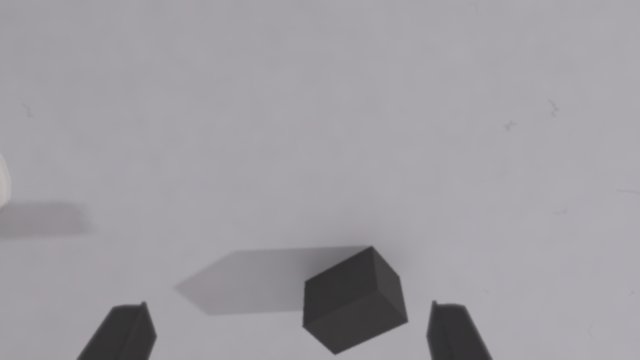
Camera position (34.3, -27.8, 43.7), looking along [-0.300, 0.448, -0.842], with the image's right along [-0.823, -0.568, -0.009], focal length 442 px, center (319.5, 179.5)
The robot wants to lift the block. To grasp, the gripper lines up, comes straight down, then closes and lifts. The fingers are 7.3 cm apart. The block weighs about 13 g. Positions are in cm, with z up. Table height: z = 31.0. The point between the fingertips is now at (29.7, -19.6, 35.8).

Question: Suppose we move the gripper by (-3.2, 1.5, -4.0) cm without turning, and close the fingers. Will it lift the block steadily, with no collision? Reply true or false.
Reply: true

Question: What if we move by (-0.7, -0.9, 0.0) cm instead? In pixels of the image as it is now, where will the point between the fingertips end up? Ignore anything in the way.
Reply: (330, 310)

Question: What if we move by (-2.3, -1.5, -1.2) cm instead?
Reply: (387, 287)
